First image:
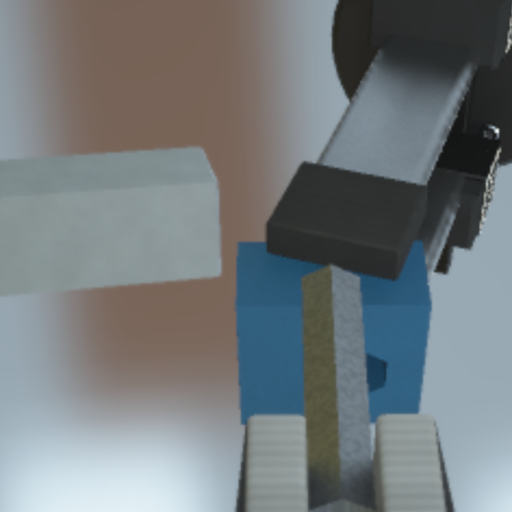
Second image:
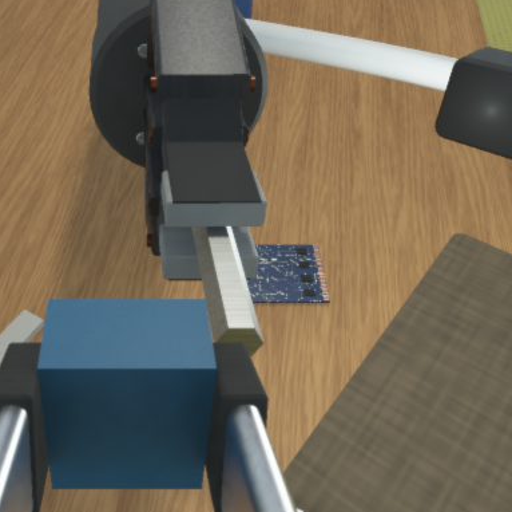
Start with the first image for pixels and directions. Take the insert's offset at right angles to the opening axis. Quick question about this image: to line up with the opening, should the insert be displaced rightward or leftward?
It should be displaced rightward.
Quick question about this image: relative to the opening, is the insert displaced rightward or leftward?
It's displaced leftward.
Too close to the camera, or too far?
Too close.
